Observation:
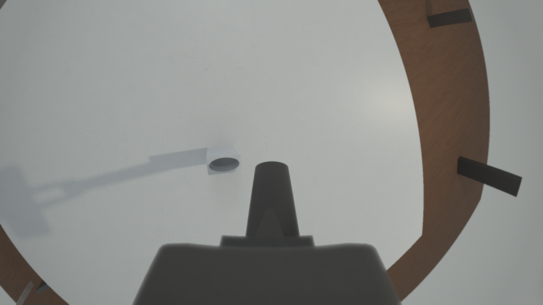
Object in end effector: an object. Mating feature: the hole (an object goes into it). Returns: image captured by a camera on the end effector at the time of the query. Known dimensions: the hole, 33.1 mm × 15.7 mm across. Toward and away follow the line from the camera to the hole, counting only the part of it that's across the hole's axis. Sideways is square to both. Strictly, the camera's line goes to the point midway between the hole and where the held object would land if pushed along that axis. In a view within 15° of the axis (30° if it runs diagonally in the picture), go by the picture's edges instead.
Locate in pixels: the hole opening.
(224, 164)
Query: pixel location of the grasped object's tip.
(271, 167)
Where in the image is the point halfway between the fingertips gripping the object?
(269, 221)
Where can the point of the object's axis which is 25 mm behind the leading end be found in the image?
(271, 180)
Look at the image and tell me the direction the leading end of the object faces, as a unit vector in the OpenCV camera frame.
[0.00, -0.39, 0.92]
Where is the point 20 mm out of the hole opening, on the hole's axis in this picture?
(225, 170)
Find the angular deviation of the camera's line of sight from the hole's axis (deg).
17
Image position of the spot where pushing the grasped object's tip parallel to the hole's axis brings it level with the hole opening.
(265, 160)
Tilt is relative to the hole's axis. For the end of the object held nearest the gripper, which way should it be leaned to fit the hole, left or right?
right
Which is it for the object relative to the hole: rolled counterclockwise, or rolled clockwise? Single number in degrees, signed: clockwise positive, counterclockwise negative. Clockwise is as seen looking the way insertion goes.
0
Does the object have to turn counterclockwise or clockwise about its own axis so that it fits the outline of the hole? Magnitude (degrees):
0 degrees
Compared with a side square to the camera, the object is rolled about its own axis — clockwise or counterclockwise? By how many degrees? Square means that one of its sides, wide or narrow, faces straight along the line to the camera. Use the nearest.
0 degrees
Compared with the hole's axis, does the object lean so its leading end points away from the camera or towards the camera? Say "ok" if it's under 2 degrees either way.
ok
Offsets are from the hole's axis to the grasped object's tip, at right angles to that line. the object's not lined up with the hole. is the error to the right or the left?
to the right
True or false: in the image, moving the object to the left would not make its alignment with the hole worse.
True
